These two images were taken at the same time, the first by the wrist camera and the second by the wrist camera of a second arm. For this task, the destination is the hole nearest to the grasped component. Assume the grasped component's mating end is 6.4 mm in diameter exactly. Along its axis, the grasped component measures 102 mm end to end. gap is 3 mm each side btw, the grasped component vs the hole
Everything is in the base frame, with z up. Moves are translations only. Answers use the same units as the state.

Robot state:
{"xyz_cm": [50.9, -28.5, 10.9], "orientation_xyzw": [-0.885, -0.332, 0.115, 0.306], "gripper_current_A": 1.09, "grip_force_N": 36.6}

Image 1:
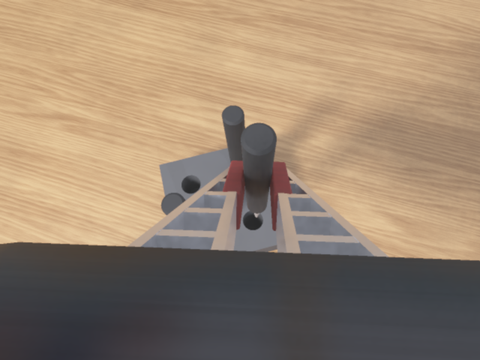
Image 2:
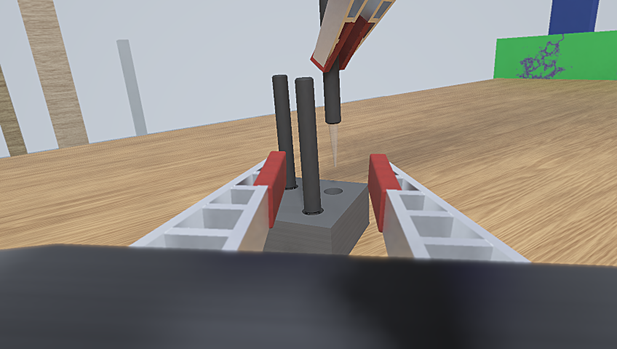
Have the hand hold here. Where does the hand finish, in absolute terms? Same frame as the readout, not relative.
[50.9, -28.5, 10.9]

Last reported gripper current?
1.09 A
